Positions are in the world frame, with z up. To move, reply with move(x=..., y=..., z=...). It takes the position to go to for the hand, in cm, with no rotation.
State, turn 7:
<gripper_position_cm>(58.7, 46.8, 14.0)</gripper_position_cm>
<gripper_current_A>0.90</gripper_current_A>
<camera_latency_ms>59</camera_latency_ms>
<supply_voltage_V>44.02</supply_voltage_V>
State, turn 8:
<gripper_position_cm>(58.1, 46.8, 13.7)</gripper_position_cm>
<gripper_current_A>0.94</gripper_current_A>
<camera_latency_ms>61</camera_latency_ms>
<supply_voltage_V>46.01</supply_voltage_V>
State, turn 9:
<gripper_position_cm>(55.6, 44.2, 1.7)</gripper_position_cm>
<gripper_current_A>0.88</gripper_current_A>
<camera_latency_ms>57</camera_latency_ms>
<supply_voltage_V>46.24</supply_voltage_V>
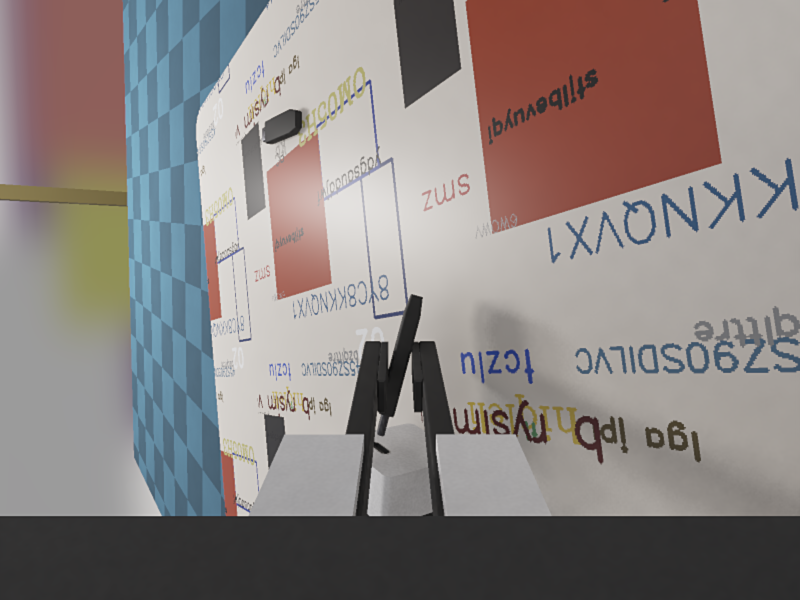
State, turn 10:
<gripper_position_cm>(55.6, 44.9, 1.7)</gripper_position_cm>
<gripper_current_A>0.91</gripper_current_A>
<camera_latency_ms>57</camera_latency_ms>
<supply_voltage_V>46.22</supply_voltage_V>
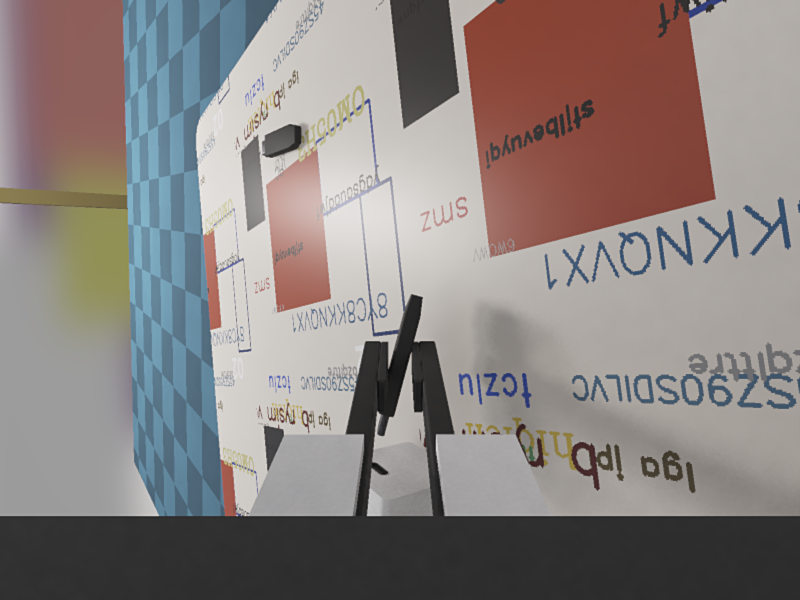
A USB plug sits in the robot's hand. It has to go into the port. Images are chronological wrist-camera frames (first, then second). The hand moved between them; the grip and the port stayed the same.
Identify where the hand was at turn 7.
(58.7, 46.8, 14.0)
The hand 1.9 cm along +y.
move(x=55.6, y=46.8, z=1.7)
